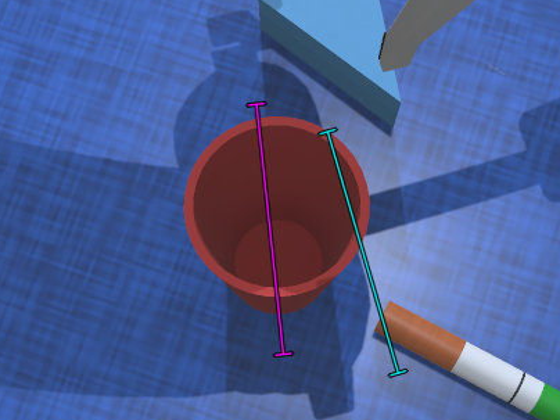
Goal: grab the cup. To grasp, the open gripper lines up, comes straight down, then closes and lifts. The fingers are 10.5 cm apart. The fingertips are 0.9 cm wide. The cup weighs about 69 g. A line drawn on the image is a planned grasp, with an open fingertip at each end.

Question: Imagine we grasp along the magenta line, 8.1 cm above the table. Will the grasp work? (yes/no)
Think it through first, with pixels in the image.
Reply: Open fingertips: (256, 104) and (283, 354)
Way in: clear.
The fingers overlap it by 3.2 cm from their tips.
Width at the pads: 6.7 cm
Once gripped, the pads press on it about 5° from head-on.
Weight: about 69 g
Center of mass: (277, 238), 0.3 cm horizontally from the middle of where it's gripped
The pads can hold that.
Answer: yes
